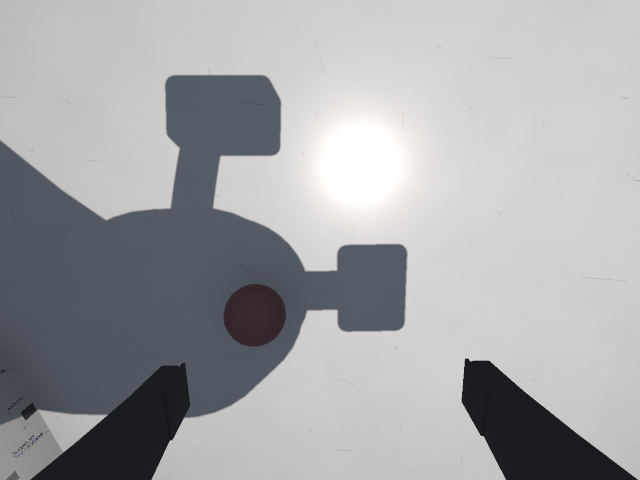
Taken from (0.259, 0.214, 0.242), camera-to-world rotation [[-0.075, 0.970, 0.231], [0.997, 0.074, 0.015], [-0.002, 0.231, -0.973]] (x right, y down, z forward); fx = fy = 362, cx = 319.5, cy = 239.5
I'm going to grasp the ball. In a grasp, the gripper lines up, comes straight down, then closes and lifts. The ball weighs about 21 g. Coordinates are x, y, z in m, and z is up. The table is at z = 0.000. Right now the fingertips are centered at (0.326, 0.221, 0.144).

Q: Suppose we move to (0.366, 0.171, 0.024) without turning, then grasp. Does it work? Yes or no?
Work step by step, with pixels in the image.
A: Open fingertips: (177, 317) and (306, 315)
Their height above the table: 0.024 m
Way in: clear.
The fingers overlap it by 0.017 m from their tips.
Width at the pads: 0.038 m
Once gripped, the pads press on it about 10° from head-on.
Weight: about 21 g
Center of mass: (255, 314), 0.001 m horizontally from the middle of where it's gripped
The pads can hold that.
Answer: Yes

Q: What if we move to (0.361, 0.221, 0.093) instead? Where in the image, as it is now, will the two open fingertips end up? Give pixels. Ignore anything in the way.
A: (227, 380) and (407, 377)
